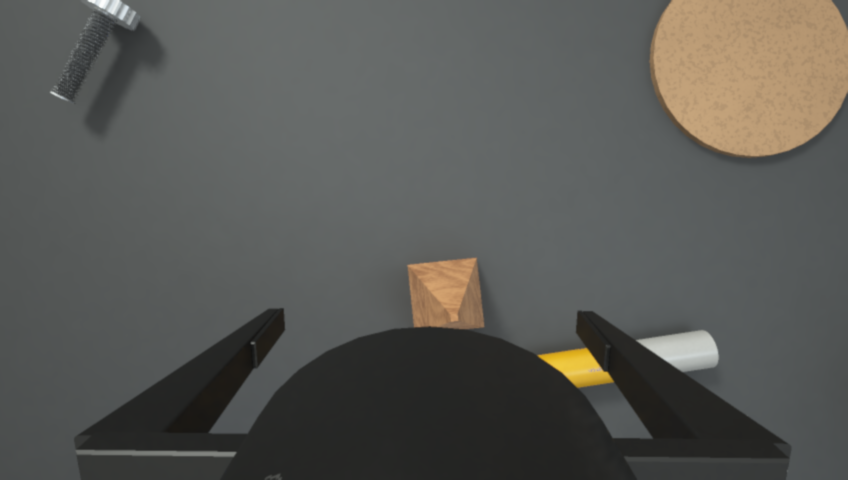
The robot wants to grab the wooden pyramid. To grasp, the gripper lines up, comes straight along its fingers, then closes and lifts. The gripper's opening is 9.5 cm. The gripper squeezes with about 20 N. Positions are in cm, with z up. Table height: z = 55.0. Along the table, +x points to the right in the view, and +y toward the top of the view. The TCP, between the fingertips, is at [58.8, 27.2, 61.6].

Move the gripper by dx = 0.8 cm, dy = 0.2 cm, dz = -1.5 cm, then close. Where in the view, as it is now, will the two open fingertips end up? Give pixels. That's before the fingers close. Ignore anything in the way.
[319, 308] and [585, 310]

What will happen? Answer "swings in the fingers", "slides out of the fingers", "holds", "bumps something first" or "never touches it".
holds

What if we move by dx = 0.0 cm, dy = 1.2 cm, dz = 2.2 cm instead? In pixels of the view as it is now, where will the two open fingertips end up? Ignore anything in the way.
[262, 285] and [599, 287]

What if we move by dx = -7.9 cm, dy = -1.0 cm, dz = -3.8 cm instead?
[121, 330] and [353, 332]

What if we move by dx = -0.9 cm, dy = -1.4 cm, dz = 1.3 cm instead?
[240, 372] and [559, 375]

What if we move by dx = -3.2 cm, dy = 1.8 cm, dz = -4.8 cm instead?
[243, 262] and [465, 263]

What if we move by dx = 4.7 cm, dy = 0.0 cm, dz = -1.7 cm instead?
[429, 312] and [694, 315]

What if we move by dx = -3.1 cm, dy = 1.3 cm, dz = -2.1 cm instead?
[218, 276] and [473, 278]

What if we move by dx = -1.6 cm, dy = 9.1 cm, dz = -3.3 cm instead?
[272, 81] and [509, 81]
